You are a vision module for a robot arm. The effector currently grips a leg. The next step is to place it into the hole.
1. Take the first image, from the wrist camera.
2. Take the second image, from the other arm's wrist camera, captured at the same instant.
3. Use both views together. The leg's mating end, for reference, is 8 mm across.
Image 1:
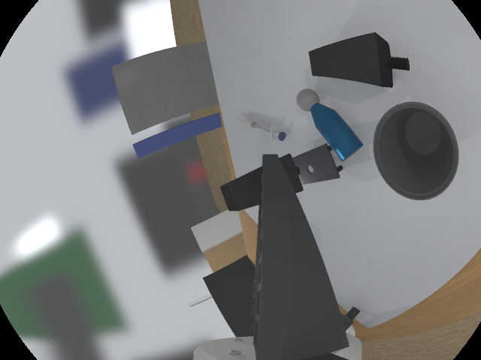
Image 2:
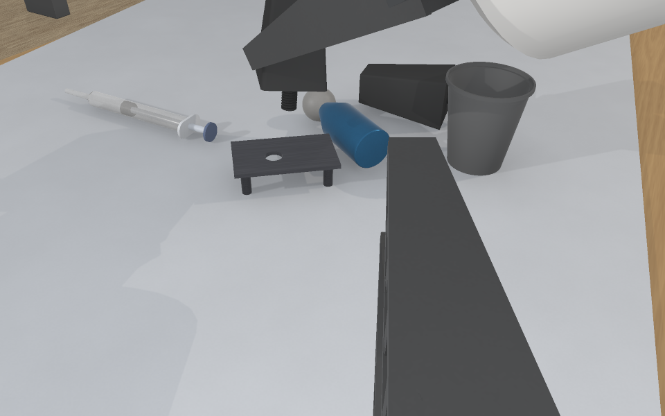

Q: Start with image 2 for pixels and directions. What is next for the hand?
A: Tilt the leg's tail end 5 deg left and 5 deg closer to the camera, pivoting on its tip. Move the leg 8.5 mm left and 7.2 mm closer to the camera. Then guide it straight in.
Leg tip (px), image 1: [297, 170]
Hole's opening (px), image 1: [310, 169]
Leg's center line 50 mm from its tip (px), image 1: [249, 189]
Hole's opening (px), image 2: [273, 156]
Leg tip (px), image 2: [288, 108]
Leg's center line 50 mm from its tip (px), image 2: [294, 2]
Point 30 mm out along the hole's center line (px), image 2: [270, 102]
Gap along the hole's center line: 22.8 mm
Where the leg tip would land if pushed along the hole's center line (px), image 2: [290, 148]
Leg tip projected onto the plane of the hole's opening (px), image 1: [313, 162]
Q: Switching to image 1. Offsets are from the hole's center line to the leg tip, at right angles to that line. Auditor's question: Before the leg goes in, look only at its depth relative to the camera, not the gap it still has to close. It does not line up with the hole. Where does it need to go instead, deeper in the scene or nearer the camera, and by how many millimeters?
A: Deeper in the scene, 10.0 mm
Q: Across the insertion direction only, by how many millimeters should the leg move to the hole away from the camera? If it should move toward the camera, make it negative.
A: +10.0 mm
